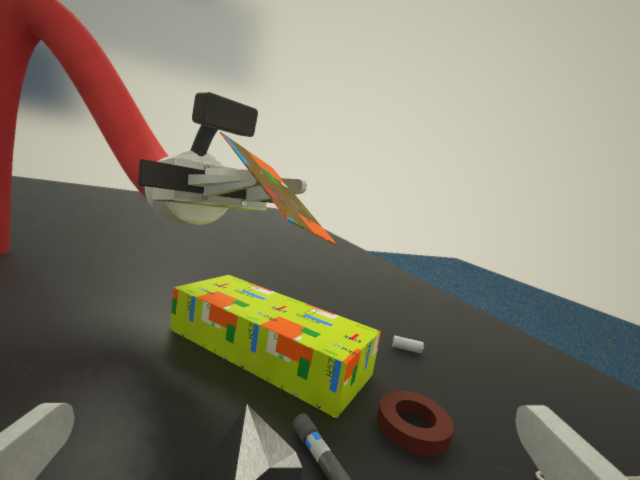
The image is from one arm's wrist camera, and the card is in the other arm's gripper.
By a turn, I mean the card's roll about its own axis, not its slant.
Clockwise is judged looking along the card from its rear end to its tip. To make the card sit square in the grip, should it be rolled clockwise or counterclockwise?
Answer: Clockwise
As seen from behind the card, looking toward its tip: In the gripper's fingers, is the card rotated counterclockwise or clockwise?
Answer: Counterclockwise
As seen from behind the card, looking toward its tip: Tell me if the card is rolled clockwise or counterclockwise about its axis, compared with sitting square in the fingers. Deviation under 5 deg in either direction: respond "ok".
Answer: Counterclockwise
